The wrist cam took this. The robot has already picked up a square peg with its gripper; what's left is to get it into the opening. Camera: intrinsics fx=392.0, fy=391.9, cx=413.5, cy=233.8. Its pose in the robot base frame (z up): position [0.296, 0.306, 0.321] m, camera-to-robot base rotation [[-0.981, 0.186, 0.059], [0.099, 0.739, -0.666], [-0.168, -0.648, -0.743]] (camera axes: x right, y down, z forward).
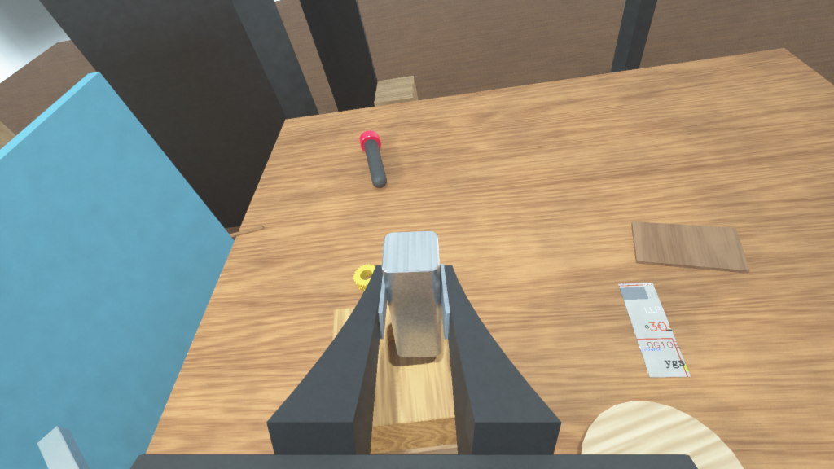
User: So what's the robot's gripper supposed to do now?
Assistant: Swing the square peg's back end 3° right and 5° towards the camera, pivoting on its tip. Roll it 6° counterclockwise, as seen from its back end. Move the square peg 4.3 mm left and 3.5 mm away from the camera. Then push it straight in.
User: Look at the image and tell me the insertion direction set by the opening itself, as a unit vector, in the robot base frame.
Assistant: [0.15, 0.00, -0.99]
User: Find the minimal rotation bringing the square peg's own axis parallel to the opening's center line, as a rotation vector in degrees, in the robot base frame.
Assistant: [-5, -2, -1]
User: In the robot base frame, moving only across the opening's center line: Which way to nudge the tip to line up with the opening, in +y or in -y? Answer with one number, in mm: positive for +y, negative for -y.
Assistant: -3.8
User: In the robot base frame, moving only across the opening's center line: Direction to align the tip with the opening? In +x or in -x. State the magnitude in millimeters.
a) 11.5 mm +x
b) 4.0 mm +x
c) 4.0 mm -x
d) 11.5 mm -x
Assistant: b
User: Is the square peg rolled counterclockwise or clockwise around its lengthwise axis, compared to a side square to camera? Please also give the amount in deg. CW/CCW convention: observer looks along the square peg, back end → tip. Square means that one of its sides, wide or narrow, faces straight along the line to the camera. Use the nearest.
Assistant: Clockwise, 5°
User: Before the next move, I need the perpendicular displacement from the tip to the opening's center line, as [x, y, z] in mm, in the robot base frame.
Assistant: [4.0, -3.8, 0.6]
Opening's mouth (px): (411, 341)
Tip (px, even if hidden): (419, 337)
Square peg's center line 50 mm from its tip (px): (413, 275)
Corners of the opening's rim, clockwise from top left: (386, 322), (431, 318), (438, 361), (389, 367)
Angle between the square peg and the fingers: 74°
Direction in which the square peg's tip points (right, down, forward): [0.06, 0.73, 0.68]
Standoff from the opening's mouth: 11.6 mm
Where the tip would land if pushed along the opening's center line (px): (419, 347)
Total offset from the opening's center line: 5.6 mm
